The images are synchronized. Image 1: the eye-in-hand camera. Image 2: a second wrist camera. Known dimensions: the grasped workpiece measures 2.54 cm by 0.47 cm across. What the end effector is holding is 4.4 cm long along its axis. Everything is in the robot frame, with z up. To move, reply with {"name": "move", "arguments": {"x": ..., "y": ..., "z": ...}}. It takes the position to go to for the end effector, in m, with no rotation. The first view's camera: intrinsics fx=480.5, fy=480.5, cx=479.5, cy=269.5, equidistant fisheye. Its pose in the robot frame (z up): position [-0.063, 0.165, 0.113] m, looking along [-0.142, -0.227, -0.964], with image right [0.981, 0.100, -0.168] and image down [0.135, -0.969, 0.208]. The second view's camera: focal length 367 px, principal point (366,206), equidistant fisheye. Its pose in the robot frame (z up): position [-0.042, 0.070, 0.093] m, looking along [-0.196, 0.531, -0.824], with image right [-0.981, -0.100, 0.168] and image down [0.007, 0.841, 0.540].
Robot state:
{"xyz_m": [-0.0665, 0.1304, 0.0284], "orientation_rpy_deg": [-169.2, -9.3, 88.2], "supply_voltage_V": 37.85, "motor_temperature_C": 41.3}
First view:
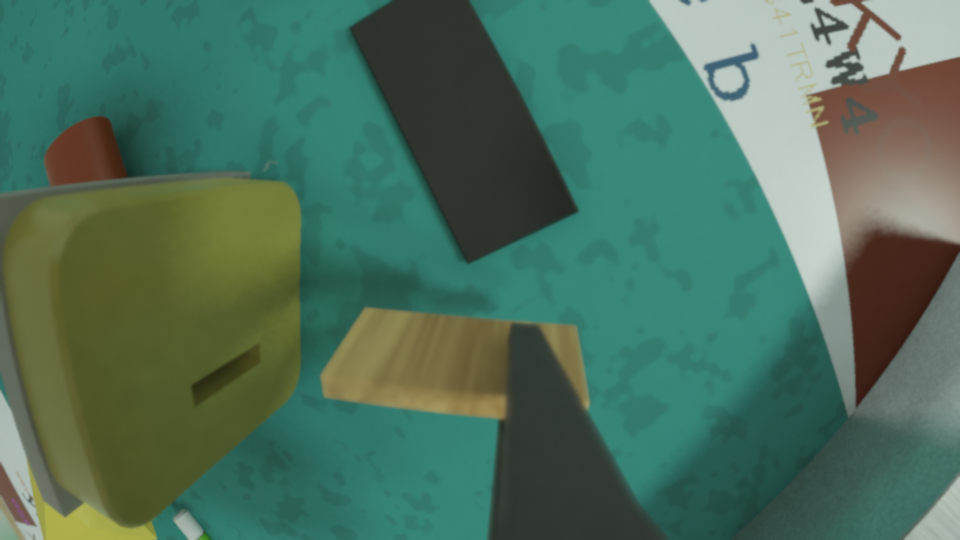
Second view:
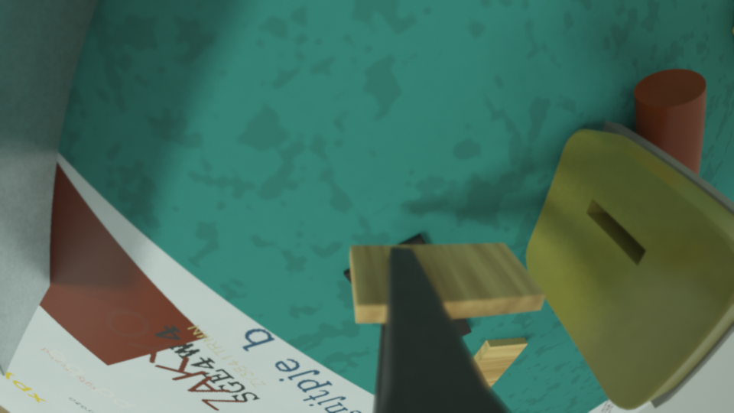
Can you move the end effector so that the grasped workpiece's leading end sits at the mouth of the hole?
{"name": "move", "arguments": {"x": -0.0962, "y": 0.1179, "z": 0.0283}}

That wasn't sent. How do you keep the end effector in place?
{"name": "move", "arguments": {"x": -0.0665, "y": 0.1304, "z": 0.0284}}
